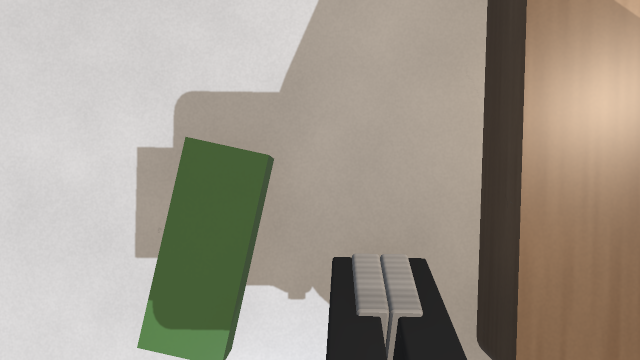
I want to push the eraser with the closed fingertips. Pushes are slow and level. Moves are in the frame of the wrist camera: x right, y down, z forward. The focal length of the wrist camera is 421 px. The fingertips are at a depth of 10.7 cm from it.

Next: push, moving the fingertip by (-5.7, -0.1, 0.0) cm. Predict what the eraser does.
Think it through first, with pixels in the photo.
The push goes from (376, 284) to (150, 280).
In the photo, it goes mostly left.
The center of mass is at (209, 247).
The push's line passes below the center of mass.
Pushing left, below the center of mass, turns it clockwise.
Answer: It slides, and turns clockwise by about 50° (seen from above).
